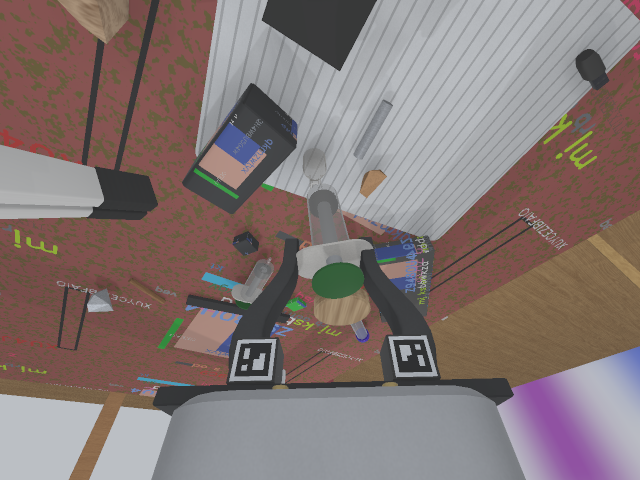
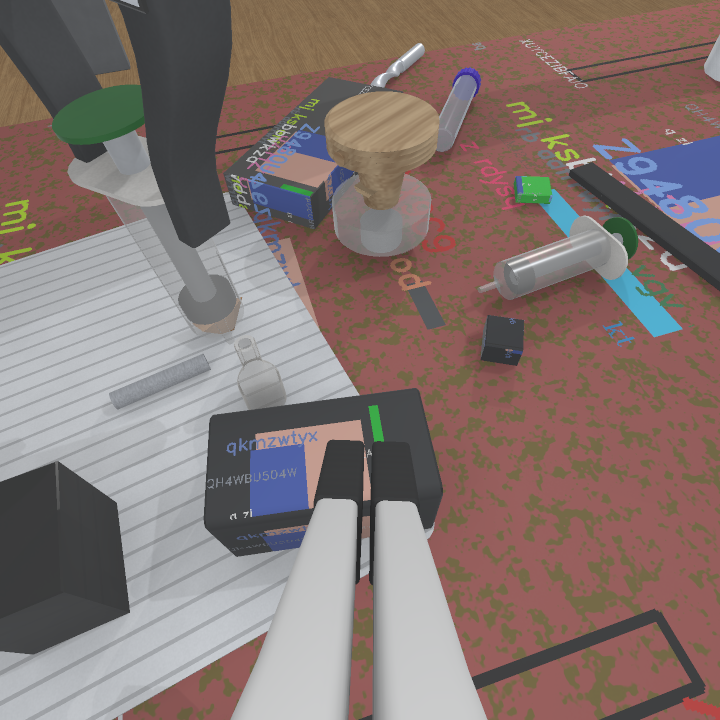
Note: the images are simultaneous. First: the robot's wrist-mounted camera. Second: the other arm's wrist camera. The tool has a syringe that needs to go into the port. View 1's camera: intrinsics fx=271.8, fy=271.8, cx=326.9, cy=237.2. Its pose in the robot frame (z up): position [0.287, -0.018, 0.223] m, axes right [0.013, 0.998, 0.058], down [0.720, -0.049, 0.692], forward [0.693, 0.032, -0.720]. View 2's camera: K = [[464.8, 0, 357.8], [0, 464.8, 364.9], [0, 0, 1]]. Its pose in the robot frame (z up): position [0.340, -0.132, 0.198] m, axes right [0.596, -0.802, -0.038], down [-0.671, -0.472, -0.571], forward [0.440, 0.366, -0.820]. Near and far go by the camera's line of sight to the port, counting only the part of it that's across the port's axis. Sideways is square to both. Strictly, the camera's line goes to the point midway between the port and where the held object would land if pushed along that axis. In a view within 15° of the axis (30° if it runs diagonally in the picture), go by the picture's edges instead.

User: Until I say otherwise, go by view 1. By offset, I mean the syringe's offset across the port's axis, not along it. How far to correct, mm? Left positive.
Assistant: 3.2 mm

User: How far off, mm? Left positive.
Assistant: -3.2 mm
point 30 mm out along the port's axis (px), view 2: x=225, y=293
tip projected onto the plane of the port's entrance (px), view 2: x=232, y=345
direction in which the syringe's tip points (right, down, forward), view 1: [-0.12, -0.66, 0.74]
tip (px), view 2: x=230, y=341

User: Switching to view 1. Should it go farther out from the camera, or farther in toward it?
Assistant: Farther out from the camera, 3.8 mm.

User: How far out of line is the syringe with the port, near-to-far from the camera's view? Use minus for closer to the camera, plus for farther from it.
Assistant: -3.8 mm
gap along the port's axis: 3.1 mm

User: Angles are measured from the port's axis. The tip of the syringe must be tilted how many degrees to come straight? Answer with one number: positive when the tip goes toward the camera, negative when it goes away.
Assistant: +2°

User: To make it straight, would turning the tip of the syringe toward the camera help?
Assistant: Yes

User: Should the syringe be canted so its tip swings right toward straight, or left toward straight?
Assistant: Right

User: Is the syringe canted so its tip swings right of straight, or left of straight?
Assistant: Left
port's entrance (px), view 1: x=315, y=187
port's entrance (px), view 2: x=244, y=343
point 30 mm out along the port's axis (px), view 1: x=316, y=211
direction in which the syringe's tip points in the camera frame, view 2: [0.11, 0.57, 0.81]
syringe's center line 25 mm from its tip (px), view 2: x=208, y=299
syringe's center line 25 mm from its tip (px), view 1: x=323, y=203
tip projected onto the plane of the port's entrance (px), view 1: x=319, y=182
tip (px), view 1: x=319, y=185
